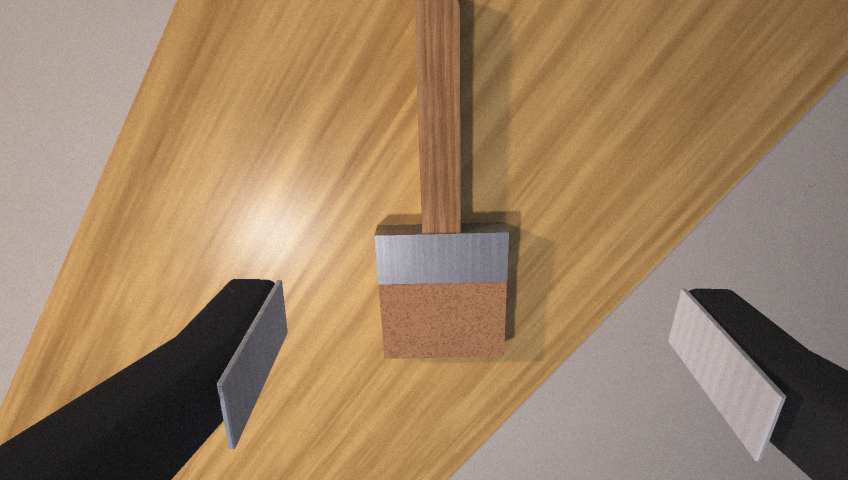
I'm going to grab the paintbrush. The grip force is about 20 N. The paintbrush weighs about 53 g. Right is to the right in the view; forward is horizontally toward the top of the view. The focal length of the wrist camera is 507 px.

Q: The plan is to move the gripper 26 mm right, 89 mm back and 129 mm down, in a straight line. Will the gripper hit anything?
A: No.
